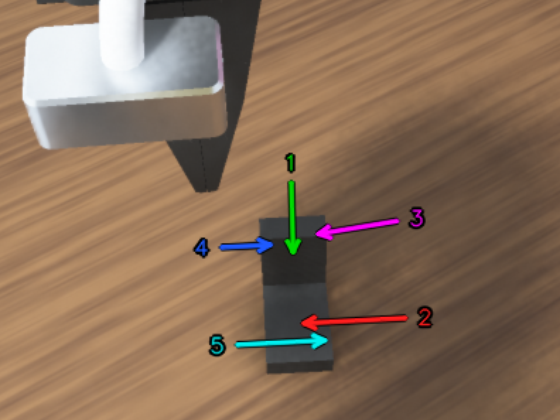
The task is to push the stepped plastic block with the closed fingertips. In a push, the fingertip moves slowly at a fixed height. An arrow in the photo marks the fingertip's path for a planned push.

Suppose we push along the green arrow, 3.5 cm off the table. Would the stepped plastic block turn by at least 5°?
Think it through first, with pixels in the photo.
The push goes from (291, 182) to (293, 252).
In the photo, it goes mostly down.
The center of mass is at (294, 287). Projected to the push's height, it's at (294, 266).
The push's line passes through the center of mass.
Pushing down, through the center of mass, slides it with almost no turn.
Answer: No.
